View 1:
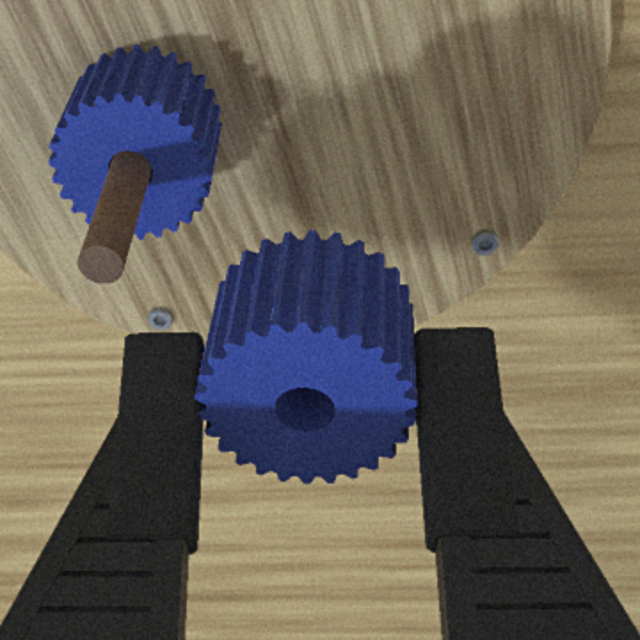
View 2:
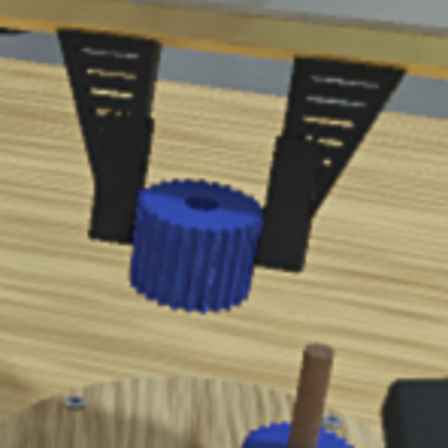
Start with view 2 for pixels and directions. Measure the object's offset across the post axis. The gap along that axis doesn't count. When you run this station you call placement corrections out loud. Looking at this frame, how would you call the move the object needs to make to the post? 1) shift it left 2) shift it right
2
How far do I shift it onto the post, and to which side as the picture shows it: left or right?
29.8 mm to the right
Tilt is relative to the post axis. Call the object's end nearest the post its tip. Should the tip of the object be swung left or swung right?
It should be swung right.
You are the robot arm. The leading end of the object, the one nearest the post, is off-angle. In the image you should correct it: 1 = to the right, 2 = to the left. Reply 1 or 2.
1
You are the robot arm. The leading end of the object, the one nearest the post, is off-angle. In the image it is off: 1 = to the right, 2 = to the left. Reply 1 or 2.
2
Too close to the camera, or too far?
Too far.
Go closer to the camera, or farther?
Closer.
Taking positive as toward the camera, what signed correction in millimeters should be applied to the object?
+6.7 mm
